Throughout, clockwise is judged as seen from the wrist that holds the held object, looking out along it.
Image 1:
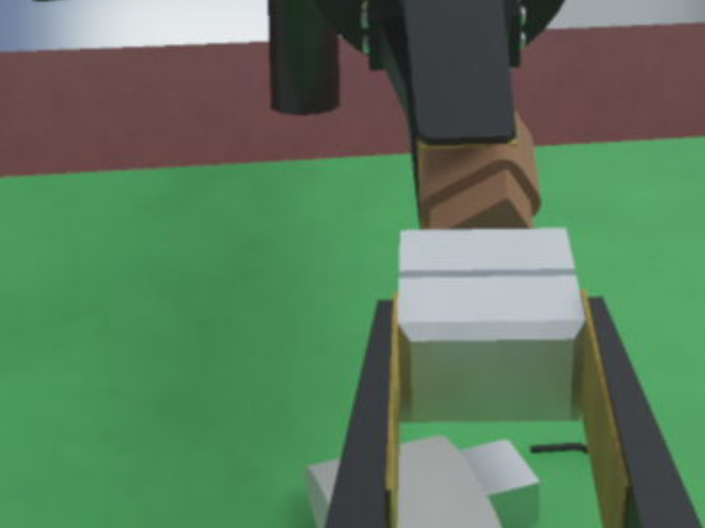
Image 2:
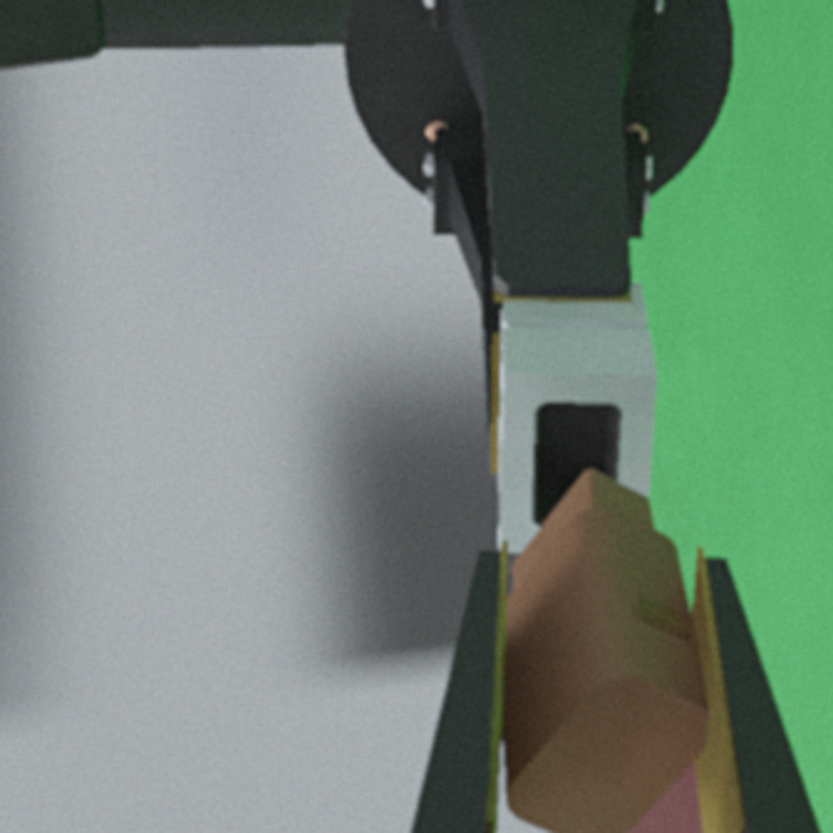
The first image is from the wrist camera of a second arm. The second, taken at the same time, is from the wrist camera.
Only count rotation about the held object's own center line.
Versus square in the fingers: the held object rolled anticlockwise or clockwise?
clockwise
